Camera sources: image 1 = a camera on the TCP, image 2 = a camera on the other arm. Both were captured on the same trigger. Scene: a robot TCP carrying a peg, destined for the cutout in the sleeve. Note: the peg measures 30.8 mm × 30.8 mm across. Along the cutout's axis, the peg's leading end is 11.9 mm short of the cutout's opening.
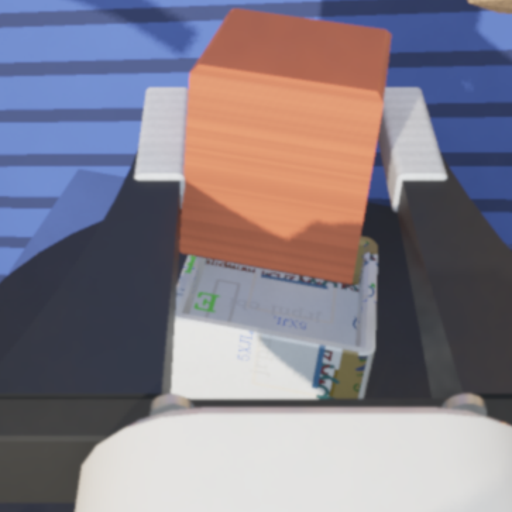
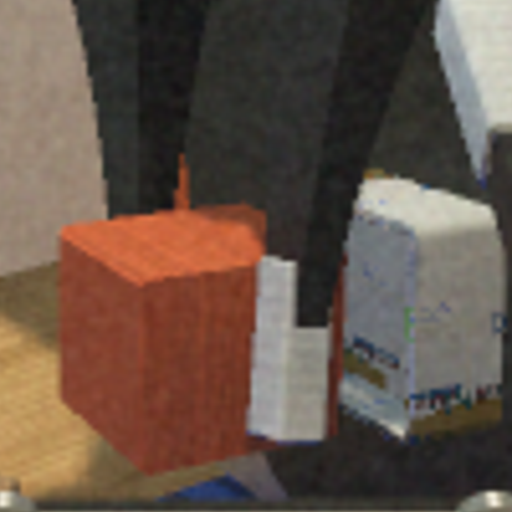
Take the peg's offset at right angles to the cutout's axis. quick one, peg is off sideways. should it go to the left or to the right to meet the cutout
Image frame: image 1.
to the right
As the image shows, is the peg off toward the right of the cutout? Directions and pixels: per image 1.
No
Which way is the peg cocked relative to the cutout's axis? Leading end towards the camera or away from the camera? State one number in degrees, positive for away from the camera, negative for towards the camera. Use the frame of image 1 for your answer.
1
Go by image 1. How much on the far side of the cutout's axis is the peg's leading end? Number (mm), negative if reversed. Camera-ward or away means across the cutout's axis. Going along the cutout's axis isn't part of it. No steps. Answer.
-1.3
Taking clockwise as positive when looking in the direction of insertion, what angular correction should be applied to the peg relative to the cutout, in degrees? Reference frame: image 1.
-2°
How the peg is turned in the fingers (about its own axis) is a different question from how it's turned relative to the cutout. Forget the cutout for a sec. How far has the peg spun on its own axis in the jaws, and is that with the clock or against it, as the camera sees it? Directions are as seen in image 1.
12 degrees with the clock
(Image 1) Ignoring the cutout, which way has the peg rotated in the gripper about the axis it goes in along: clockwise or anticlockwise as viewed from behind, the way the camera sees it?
clockwise
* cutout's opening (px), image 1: (281, 274)
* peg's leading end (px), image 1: (277, 226)
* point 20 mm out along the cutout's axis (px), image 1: (294, 188)
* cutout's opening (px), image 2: (345, 307)
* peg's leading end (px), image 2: (293, 312)
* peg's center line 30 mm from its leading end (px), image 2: (136, 339)
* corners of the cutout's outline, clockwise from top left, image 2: (294, 195), (405, 237), (402, 432), (293, 369)
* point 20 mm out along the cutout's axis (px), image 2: (246, 324)
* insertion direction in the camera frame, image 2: [0.91, -0.07, 0.42]
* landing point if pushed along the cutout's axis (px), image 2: (352, 303)
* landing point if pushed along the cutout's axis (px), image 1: (269, 276)
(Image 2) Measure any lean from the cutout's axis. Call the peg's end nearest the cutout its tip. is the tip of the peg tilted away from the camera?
yes
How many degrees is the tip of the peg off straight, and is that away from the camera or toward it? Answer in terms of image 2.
2°, away from the camera
